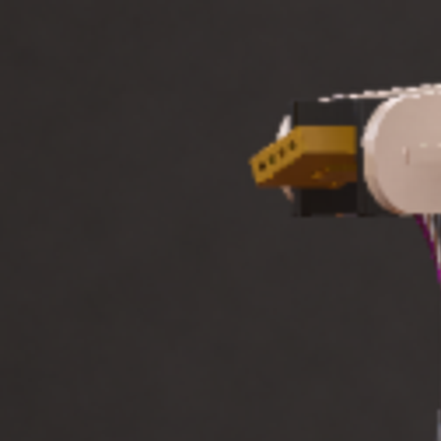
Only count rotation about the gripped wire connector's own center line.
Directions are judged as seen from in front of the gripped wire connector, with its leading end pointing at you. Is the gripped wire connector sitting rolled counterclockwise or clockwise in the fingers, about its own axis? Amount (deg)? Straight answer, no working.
24° counterclockwise

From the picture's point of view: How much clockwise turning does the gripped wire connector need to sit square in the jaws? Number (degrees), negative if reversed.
24
